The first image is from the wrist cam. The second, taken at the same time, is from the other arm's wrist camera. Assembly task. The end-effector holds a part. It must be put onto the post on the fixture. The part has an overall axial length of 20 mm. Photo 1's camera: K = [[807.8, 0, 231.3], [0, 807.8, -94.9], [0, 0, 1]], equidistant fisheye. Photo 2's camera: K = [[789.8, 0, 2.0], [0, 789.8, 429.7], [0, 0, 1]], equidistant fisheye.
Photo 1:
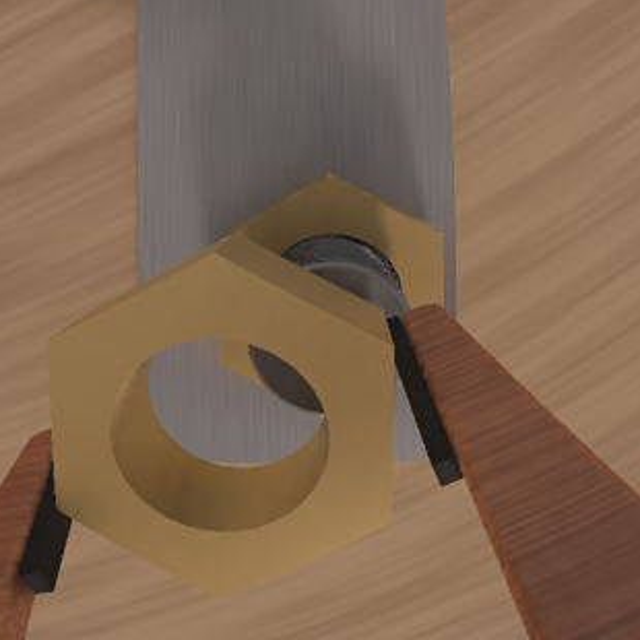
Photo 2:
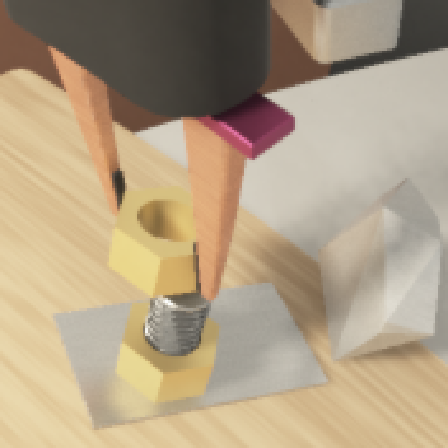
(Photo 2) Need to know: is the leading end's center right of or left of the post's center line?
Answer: left
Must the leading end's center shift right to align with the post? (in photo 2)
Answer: yes
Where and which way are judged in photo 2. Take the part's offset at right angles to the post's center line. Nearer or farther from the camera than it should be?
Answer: farther
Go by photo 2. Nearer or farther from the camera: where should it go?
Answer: nearer
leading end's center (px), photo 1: (238, 388)
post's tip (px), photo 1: (331, 341)
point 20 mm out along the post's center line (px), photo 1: (331, 382)
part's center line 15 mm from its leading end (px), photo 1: (224, 424)
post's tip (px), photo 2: (184, 287)
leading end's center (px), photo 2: (161, 259)
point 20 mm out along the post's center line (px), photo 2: (194, 249)
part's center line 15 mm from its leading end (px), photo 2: (167, 230)
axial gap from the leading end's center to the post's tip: 4 mm
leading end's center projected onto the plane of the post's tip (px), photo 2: (159, 266)
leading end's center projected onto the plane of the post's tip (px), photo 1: (241, 379)
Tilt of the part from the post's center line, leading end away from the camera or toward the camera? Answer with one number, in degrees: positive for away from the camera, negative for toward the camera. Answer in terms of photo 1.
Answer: 0
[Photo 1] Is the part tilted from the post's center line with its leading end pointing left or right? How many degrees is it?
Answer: 0 degrees
